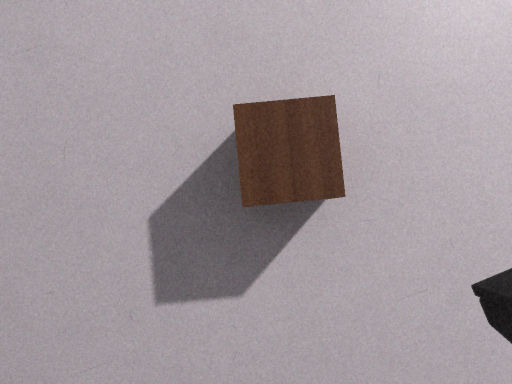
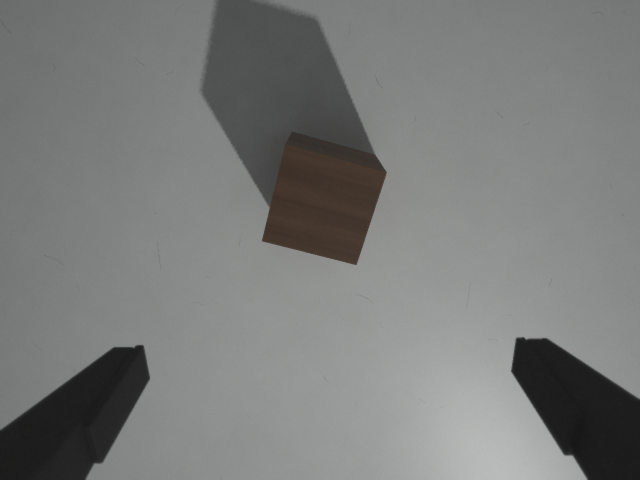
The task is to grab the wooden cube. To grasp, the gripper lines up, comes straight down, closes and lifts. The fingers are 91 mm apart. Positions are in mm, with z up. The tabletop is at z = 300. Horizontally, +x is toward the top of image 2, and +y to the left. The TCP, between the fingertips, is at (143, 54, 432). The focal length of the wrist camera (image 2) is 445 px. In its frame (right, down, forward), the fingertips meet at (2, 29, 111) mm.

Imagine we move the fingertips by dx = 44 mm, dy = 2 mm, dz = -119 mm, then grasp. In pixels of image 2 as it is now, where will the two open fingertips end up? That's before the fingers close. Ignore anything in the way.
(225, 127) and (420, 121)

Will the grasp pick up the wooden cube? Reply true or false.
false
